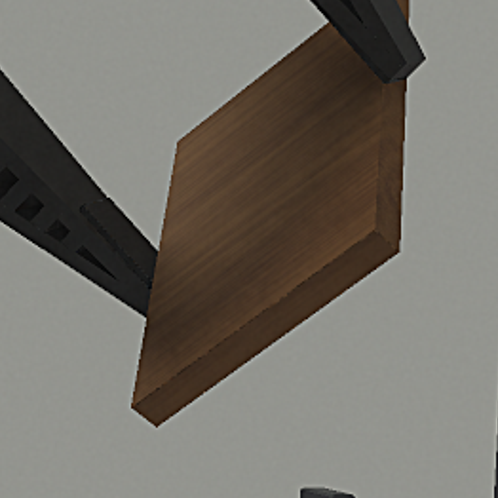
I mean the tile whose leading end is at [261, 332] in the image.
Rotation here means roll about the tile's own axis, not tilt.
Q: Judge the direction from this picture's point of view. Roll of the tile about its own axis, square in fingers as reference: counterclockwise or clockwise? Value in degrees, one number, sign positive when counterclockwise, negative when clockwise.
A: -5
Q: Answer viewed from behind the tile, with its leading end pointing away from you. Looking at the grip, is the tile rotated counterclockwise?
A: Yes
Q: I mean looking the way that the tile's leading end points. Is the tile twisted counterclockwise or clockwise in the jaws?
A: Counterclockwise
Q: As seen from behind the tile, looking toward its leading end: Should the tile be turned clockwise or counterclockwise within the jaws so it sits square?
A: Clockwise
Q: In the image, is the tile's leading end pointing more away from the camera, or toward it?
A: Toward
